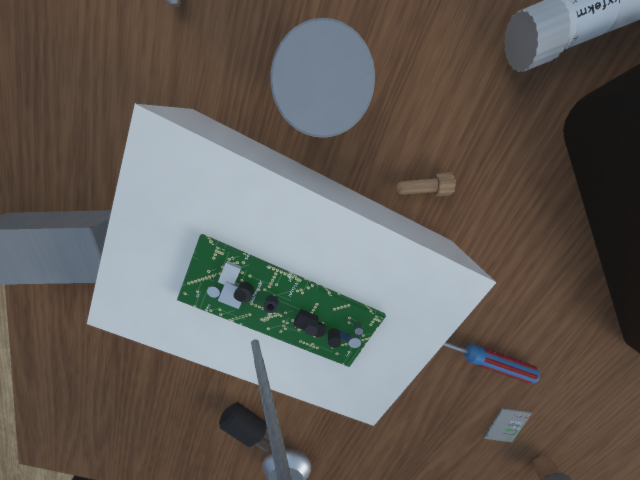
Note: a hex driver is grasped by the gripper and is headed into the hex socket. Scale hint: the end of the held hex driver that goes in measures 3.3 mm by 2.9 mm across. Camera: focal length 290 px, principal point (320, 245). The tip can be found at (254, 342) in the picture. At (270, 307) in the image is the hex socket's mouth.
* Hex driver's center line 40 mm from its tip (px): (276, 440)
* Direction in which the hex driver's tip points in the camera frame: [-0.34, -0.36, 0.87]
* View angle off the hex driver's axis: 40°
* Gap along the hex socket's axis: 21.8 mm

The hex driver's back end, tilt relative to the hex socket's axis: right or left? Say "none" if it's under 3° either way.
Right

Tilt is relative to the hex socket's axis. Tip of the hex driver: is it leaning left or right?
Left.

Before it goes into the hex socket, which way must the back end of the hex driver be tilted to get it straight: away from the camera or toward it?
The back end must be tilted 7° away from the camera.

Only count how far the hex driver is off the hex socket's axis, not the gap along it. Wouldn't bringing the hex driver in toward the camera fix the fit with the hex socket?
Yes
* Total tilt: 20°
